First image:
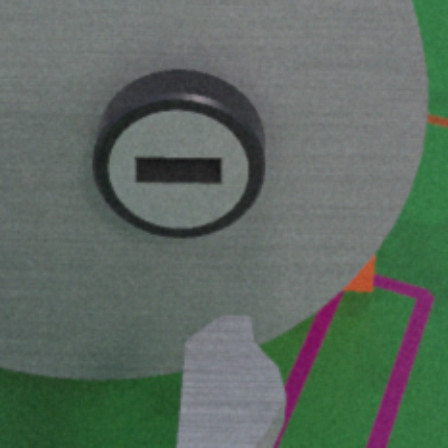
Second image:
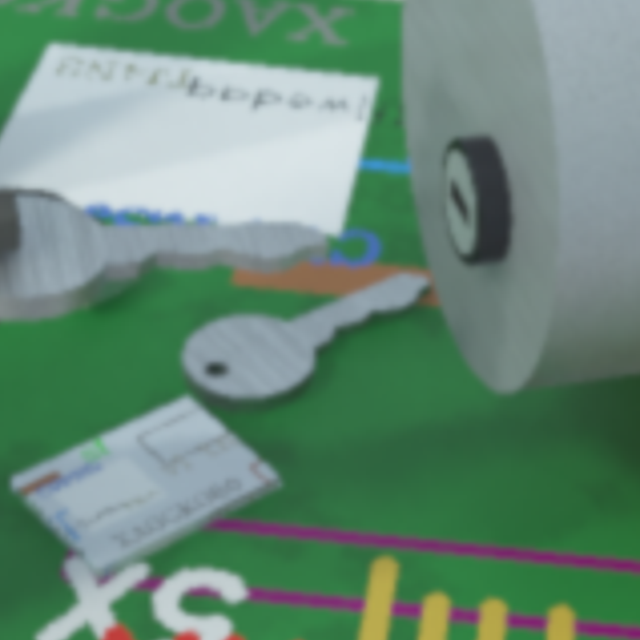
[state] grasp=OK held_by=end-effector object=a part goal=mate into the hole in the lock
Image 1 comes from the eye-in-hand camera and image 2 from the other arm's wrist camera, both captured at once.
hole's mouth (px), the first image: (178, 170)
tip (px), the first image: (236, 328)
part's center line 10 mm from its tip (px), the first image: (233, 424)
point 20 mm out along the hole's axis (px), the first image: (163, 329)
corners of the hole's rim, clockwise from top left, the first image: (134, 156), (221, 157), (221, 184), (135, 182)
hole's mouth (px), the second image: (459, 202)
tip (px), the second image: (325, 245)
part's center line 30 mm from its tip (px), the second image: (84, 253)
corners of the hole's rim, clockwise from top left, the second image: (451, 175), (470, 210), (468, 230), (450, 194)
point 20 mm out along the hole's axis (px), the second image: (311, 219)
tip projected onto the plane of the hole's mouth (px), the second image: (473, 228)
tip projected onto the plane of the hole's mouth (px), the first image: (238, 172)
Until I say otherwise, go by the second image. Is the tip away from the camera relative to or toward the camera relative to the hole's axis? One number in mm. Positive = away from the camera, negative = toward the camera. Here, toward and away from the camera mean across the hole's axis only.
-5
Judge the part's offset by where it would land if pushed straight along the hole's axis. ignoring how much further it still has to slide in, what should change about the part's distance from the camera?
make it farther
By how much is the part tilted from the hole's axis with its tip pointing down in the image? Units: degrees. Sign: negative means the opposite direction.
5
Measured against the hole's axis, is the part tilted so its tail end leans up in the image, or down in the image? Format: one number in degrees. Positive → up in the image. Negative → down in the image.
5
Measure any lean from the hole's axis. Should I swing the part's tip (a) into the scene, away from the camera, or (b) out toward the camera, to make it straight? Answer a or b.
b
